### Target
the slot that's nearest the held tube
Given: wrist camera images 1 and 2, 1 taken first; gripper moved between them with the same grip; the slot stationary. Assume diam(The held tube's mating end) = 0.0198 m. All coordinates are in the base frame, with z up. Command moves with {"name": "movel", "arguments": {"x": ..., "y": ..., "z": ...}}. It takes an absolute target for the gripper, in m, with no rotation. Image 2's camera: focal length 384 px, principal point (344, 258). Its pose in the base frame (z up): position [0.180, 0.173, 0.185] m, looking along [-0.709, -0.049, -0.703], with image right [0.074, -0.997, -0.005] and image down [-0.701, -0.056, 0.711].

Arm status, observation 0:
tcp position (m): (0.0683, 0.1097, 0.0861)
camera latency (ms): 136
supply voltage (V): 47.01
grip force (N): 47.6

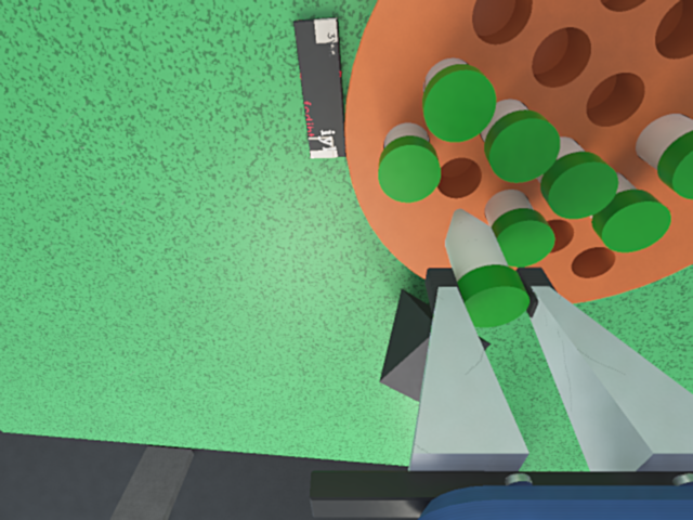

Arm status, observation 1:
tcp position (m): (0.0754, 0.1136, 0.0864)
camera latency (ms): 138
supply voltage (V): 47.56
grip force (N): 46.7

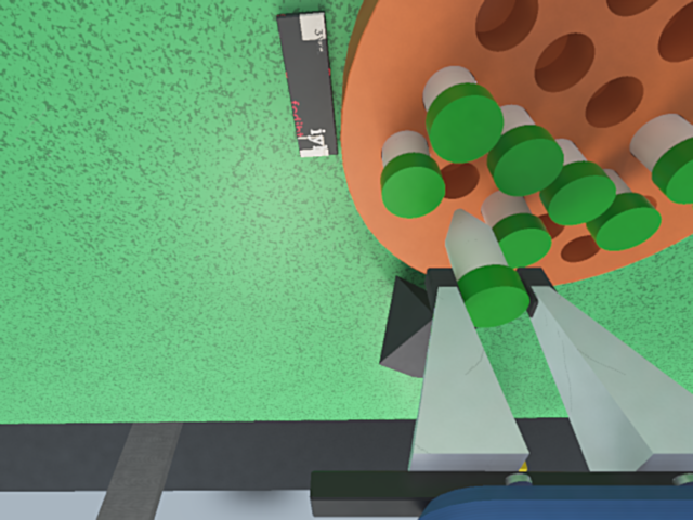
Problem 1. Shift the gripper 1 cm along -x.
{"name": "movel", "arguments": {"x": 0.0654, "y": 0.1136, "z": 0.0864}}
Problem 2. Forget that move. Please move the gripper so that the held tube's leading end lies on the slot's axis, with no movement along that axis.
{"name": "movel", "arguments": {"x": 0.0840, "y": 0.1147, "z": 0.0864}}
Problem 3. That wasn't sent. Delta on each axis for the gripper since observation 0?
(0.0071, 0.0039, 0.0003)
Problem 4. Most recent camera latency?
138 ms
